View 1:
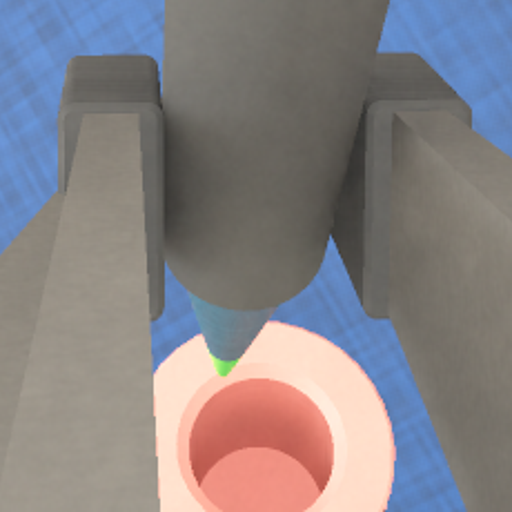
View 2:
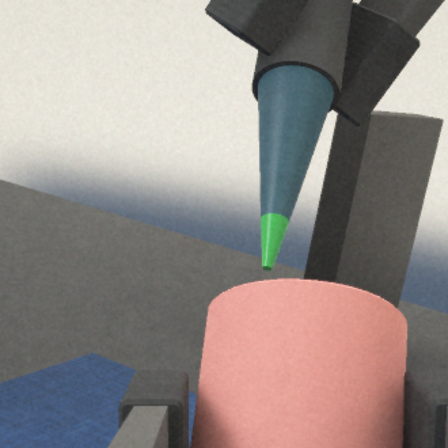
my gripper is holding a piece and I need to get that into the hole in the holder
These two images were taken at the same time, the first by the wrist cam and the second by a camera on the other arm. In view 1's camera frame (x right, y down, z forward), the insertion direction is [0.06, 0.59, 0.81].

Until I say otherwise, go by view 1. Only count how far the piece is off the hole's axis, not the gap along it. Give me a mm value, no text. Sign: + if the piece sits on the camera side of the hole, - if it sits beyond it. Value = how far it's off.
-5
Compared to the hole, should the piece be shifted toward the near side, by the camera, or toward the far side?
Toward the near side, 5 mm.
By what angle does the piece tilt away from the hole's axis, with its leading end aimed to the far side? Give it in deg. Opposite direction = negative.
0
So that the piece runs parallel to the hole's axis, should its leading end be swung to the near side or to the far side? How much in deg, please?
0 degrees
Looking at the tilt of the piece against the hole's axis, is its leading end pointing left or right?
Left
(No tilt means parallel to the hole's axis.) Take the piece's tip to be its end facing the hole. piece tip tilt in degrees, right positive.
-4
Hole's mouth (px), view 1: (261, 445)
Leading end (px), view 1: (222, 370)
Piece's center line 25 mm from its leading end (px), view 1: (236, 271)
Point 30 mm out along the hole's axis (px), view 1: (264, 340)
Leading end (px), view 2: (267, 268)
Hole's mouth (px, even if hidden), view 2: (306, 320)
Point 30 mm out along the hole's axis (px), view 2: (321, 144)
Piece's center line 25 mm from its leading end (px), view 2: (288, 133)
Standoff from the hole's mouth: 8 mm
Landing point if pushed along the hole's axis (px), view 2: (261, 319)
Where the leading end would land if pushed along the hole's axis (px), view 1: (223, 397)
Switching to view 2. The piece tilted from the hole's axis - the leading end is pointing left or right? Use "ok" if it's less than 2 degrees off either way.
Left
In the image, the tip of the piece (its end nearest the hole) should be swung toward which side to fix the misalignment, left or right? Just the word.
right
